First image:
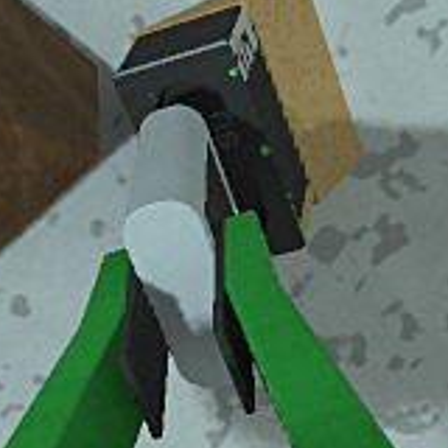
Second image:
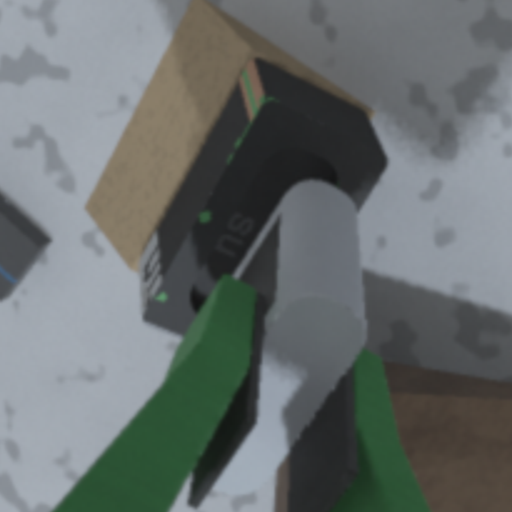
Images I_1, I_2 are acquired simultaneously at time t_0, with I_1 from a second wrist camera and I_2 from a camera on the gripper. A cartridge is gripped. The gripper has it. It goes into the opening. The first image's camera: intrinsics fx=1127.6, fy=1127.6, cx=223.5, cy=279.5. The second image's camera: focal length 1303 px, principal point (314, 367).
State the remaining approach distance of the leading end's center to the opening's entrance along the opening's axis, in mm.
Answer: 9.4 mm
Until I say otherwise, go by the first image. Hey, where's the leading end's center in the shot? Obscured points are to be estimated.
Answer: (195, 190)
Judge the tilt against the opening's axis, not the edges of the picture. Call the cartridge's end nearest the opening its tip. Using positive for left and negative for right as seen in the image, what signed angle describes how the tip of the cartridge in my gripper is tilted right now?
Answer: 6.9°
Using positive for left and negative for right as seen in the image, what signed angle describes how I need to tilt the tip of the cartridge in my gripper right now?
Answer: -6.9°
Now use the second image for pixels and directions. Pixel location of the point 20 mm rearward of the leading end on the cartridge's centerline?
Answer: (277, 326)
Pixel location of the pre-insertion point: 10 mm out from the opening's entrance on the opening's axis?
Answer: (269, 270)
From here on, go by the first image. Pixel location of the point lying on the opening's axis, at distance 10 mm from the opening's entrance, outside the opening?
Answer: (204, 188)
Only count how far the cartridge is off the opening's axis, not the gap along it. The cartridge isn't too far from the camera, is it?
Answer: Yes, it is.
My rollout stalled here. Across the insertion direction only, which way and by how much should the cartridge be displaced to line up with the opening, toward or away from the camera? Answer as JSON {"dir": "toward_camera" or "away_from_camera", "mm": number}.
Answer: {"dir": "toward_camera", "mm": 1.4}
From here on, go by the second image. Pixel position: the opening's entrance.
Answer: (262, 242)
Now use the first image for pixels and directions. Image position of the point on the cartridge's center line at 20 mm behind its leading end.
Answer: (192, 237)
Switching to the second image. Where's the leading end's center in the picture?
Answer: (280, 272)
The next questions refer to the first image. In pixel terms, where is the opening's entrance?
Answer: (212, 164)
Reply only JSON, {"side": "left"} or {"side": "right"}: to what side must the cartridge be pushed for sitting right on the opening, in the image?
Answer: {"side": "right"}
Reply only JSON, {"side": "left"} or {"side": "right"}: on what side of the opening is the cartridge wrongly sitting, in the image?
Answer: {"side": "left"}
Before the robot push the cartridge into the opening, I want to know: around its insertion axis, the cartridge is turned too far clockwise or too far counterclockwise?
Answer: Too far clockwise
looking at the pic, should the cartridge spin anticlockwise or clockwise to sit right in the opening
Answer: anticlockwise
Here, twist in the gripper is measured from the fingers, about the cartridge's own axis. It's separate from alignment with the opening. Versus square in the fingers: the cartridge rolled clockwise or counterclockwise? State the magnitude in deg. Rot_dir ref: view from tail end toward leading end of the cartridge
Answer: 0.0 degrees
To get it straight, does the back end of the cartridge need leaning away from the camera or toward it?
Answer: Away from the camera
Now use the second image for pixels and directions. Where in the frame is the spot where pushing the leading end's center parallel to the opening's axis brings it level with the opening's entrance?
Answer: (273, 246)
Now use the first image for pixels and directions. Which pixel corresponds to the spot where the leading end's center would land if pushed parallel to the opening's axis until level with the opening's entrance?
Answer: (202, 167)
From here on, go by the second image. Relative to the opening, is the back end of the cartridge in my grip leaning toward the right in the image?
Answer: No
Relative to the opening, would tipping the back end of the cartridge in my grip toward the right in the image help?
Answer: Yes
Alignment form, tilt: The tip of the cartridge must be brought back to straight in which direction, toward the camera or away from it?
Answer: The tip must be brought back 5.6° toward the camera.
